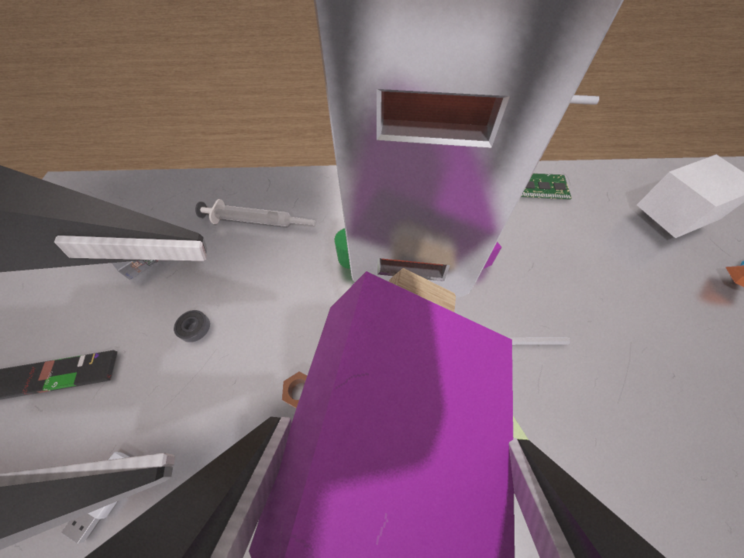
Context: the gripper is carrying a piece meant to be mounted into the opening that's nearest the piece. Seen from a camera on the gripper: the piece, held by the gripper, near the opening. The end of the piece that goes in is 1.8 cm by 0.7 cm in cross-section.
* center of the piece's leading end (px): (422, 285)
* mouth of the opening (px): (411, 270)
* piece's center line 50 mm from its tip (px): (388, 492)
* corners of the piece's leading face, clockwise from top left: (391, 277), (403, 267), (454, 293), (440, 301)
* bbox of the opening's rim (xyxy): [379, 259, 447, 280]
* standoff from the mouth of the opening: 3.0 mm
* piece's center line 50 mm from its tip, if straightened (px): (411, 497)
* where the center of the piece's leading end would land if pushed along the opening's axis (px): (423, 276)
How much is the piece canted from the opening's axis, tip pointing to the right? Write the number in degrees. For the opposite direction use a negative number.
5
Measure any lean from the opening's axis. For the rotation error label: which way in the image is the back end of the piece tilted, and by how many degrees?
Left, 5°
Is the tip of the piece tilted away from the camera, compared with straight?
Yes
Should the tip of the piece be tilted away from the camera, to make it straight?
No
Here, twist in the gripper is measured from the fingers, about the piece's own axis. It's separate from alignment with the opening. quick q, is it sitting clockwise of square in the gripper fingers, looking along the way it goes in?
yes
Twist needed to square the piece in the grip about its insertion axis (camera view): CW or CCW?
CCW
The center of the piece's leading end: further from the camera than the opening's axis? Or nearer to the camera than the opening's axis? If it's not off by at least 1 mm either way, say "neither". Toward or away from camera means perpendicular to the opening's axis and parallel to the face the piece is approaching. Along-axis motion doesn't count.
further
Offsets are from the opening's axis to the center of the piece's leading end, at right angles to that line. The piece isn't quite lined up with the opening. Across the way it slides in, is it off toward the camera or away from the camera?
away
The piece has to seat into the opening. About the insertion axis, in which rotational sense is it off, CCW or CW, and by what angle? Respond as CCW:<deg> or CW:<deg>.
CW:27
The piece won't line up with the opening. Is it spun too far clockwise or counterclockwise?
It's spun 27° too far clockwise.
